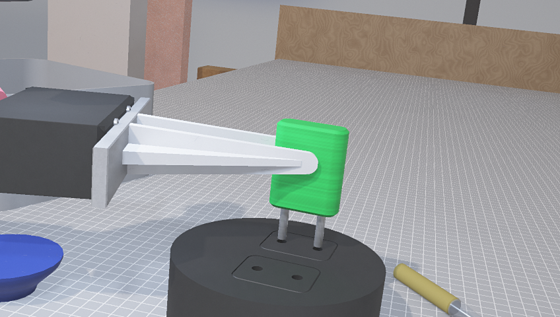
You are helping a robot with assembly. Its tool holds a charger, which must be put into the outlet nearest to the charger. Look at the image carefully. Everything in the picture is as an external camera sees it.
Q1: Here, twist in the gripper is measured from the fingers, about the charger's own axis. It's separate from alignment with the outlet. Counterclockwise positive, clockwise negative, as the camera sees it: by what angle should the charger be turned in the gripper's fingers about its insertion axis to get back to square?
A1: 21°
